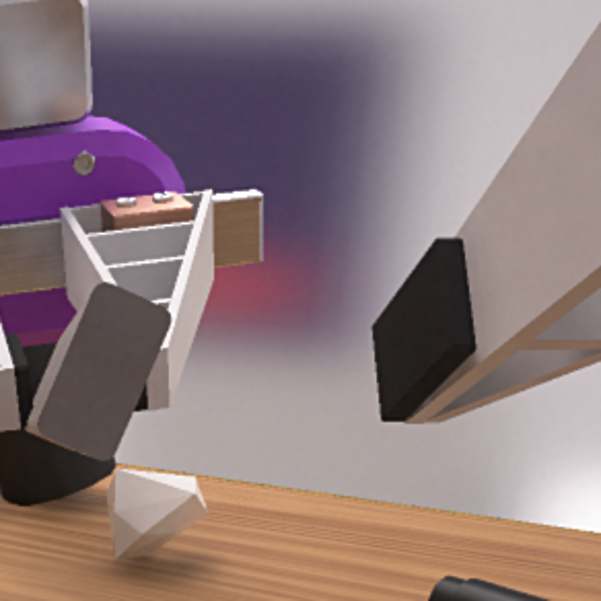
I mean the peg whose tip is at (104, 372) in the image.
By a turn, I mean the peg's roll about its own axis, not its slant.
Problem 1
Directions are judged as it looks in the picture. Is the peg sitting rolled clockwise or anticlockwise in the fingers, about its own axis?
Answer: clockwise
